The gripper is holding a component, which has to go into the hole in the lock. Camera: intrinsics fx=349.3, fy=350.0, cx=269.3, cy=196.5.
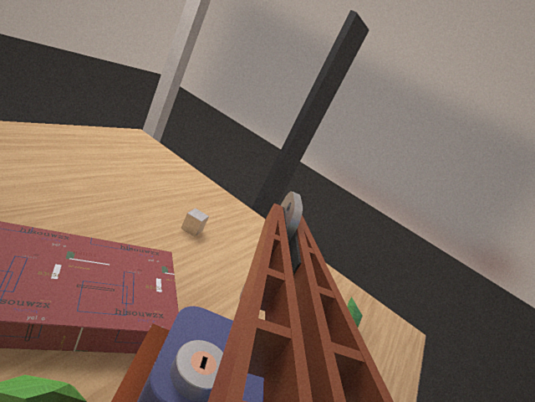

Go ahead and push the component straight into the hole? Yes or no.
No. Swing the component's top 4.1° farther from the camera, pivoting on its tip. Turn it 6.4° clockwise, as seen from its top. Shift the component 1.1 mm left and 2.2 mm farther from the camera. Then slide it straight in.
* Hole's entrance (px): (203, 362)
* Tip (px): (241, 298)
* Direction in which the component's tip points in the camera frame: [-0.42, 0.81, 0.41]
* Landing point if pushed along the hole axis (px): (204, 367)
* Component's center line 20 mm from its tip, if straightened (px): (262, 260)
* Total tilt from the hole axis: 4.2°
